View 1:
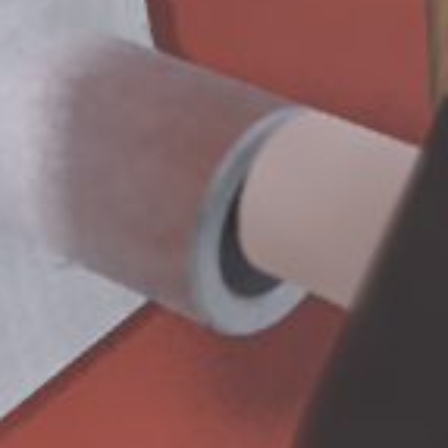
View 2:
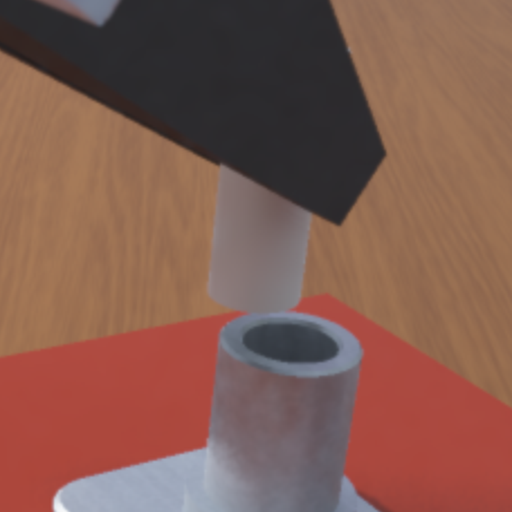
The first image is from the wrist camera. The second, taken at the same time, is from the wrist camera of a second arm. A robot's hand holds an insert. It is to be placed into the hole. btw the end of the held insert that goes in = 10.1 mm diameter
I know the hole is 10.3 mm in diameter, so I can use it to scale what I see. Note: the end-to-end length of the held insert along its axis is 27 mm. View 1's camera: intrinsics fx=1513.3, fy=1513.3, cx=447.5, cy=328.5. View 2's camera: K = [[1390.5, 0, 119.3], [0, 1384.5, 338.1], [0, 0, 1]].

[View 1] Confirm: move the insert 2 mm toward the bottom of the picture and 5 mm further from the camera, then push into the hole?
Yes. It's already straight, so go ahead.
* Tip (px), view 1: (294, 192)
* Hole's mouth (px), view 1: (277, 225)
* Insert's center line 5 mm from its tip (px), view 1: (361, 219)
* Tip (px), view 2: (253, 294)
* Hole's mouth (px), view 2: (291, 339)
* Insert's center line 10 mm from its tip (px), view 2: (263, 207)
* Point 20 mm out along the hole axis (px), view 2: (314, 163)
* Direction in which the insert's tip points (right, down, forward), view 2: [-0.06, 0.90, 0.44]
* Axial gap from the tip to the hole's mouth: 4 mm
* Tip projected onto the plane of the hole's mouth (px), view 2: (250, 323)
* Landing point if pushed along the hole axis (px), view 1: (249, 174)

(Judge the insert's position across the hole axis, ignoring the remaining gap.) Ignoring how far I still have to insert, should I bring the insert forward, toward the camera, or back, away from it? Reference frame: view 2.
I should bring it forward.

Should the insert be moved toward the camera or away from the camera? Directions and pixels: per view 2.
toward the camera
